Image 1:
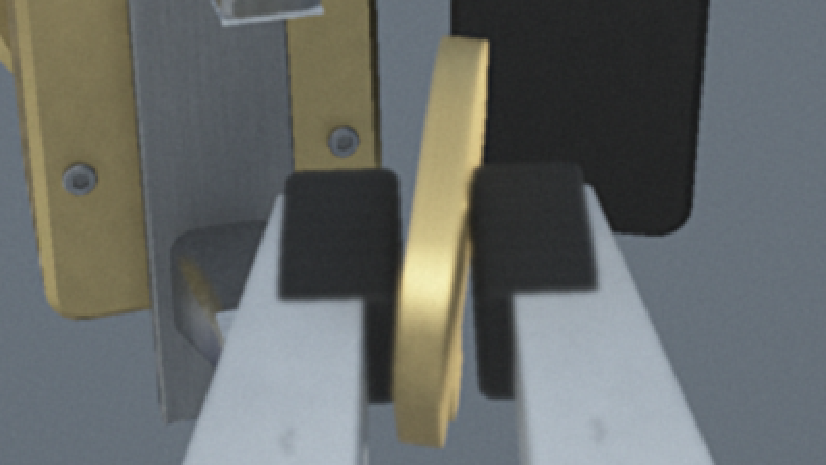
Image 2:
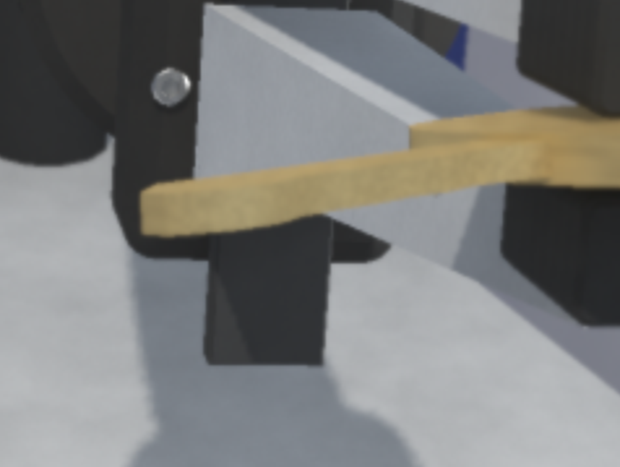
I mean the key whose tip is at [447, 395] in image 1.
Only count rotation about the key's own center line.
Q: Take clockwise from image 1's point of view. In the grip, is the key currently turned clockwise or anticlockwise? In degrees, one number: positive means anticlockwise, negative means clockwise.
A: -10
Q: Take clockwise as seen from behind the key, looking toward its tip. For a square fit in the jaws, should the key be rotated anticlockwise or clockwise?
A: anticlockwise
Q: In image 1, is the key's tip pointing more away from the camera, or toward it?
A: away
